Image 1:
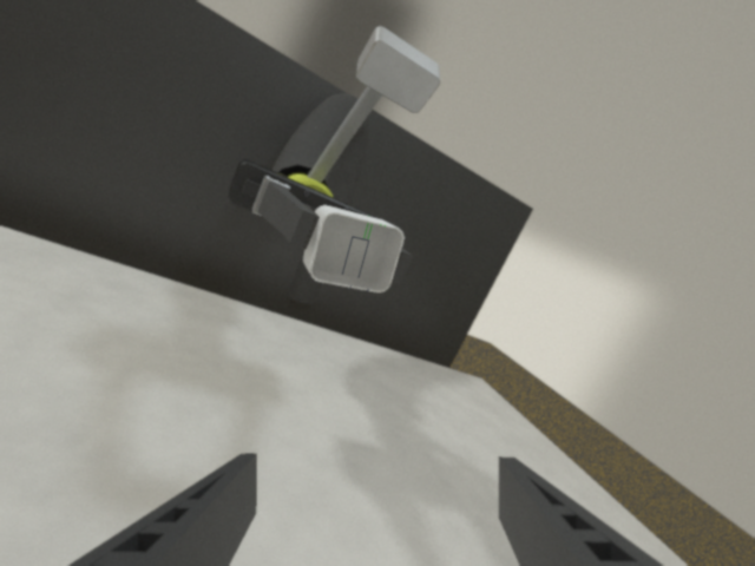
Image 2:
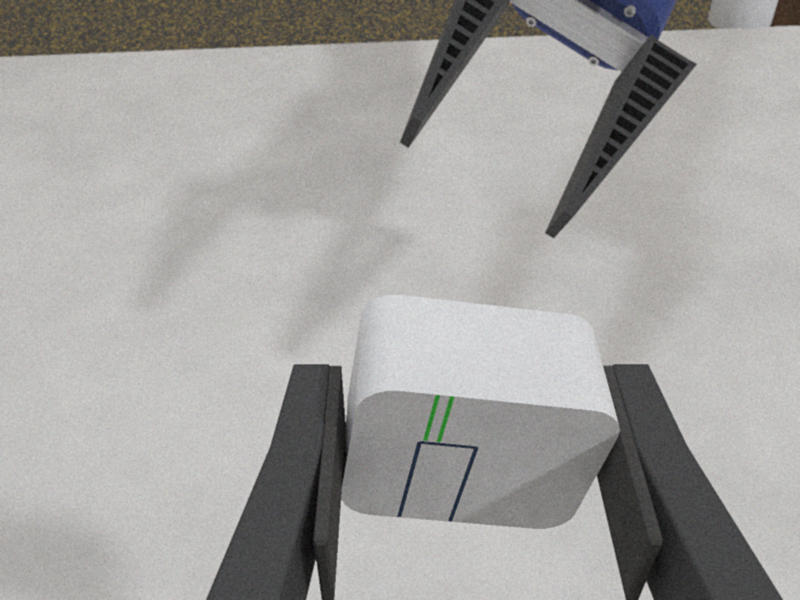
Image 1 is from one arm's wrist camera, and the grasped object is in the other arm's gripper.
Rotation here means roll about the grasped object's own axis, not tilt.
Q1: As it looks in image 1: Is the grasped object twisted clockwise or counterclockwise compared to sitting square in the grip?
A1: Counterclockwise
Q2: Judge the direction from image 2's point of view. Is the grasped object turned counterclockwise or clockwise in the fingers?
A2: Clockwise
